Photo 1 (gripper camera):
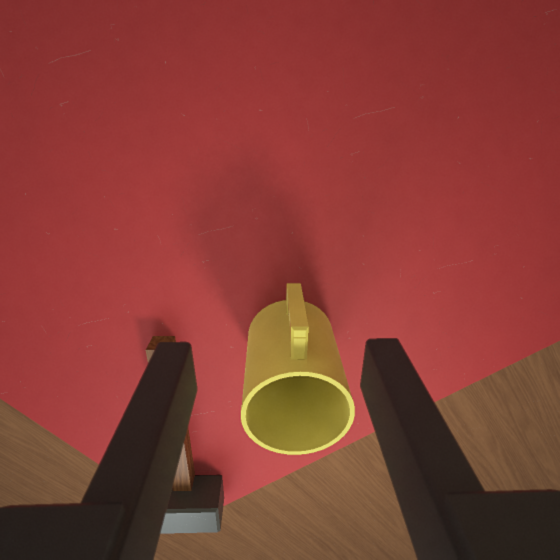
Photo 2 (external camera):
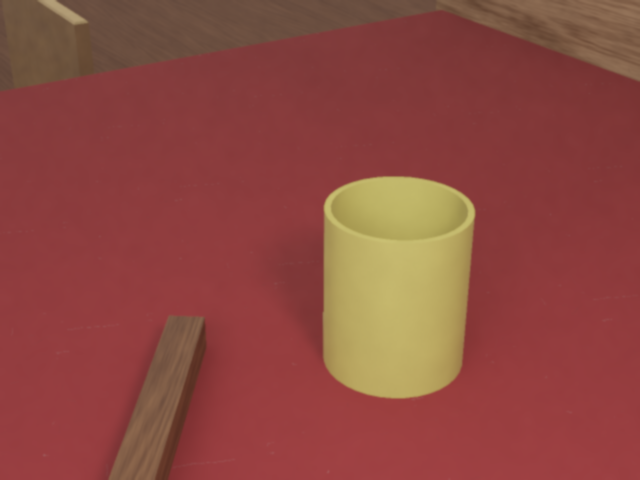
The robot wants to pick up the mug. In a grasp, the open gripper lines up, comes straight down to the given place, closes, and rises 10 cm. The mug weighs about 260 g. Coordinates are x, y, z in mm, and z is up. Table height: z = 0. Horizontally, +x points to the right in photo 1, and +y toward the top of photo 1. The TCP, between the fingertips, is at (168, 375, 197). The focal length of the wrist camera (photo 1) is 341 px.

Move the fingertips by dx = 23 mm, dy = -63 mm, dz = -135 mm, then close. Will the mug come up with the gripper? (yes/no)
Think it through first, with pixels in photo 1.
Open fingertips: (270, 312) and (339, 311)
Their height above the table: 62 mm
Way in: clear.
The fingers overlap it by 26 mm from their tips.
Width at the pads: 12 mm
Once gripped, the pads press on it head-on.
Weight: about 260 g
Center of mass: (293, 359), 58 mm horizontally from the middle of where it's gripped
The pads can hold that.
Answer: yes

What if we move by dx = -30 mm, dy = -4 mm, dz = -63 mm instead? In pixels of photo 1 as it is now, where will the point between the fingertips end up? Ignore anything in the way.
(214, 287)

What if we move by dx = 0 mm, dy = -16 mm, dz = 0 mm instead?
(279, 403)
